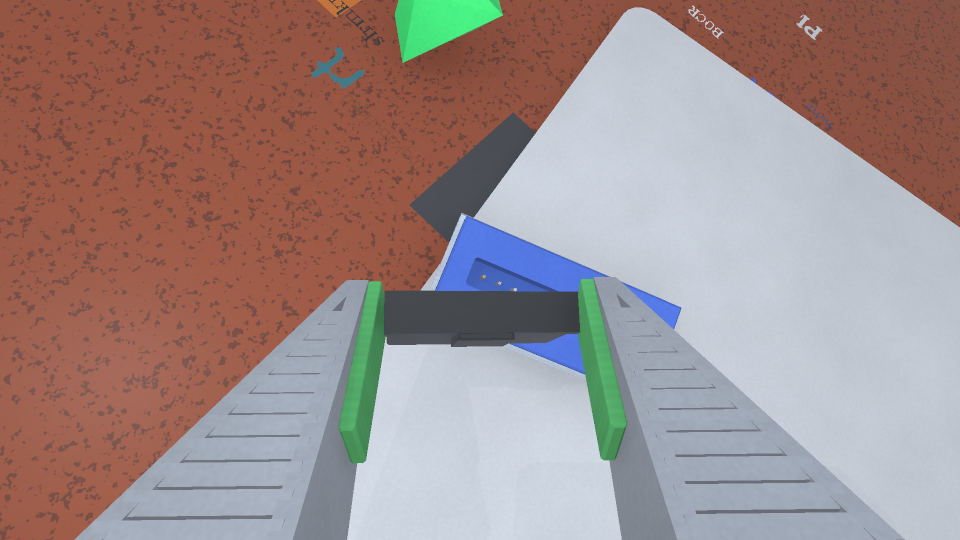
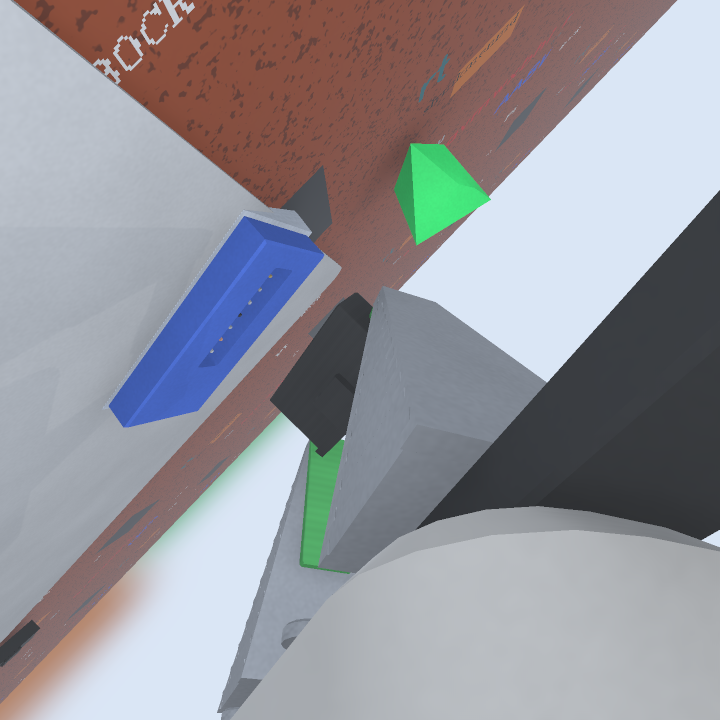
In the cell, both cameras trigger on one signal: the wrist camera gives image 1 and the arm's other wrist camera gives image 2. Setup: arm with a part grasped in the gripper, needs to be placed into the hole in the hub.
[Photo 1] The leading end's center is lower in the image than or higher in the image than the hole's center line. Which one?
Lower
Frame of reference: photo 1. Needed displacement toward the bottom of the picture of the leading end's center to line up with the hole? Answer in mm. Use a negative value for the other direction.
-7.1
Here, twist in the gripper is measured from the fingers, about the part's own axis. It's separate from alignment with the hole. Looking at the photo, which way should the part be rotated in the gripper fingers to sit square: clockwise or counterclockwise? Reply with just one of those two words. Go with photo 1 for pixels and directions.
clockwise
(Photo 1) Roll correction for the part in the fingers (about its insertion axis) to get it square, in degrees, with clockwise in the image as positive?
2°
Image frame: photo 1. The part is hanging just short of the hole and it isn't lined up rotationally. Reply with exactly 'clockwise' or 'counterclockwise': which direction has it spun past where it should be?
counterclockwise
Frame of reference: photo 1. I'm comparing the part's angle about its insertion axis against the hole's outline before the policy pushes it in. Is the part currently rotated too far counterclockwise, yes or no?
Yes.
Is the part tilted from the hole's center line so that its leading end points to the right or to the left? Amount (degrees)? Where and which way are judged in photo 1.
4° left
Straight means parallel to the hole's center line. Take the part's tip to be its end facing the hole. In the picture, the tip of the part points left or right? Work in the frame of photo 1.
left
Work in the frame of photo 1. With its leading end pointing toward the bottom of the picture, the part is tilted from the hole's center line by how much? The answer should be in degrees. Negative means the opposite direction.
11
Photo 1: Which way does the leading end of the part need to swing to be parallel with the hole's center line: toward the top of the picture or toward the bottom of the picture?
Up
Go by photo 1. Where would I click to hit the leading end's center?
x=469, y=327
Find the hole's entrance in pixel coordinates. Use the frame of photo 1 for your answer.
x=532, y=295
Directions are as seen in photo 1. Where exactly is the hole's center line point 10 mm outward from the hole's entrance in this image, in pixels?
x=541, y=294
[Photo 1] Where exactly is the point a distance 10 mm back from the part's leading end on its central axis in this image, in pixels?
x=478, y=318
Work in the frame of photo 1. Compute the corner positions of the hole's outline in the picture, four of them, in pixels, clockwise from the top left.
x=475, y=256, x=597, y=307, x=587, y=334, x=464, y=283
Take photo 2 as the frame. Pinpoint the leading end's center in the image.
x=308, y=350
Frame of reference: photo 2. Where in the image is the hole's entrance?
x=244, y=320
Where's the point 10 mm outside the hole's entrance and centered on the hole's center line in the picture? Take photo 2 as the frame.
x=269, y=350
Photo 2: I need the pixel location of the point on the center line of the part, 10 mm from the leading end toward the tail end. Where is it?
x=345, y=386
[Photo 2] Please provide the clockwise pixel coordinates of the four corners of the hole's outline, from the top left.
x=275, y=267, x=293, y=270, x=217, y=365, x=197, y=368
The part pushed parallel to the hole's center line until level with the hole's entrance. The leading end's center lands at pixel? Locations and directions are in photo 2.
x=241, y=271
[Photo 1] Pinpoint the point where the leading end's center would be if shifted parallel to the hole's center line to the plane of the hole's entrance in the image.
x=459, y=325
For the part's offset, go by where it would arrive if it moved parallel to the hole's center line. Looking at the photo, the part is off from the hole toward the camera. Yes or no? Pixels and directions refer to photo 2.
Yes
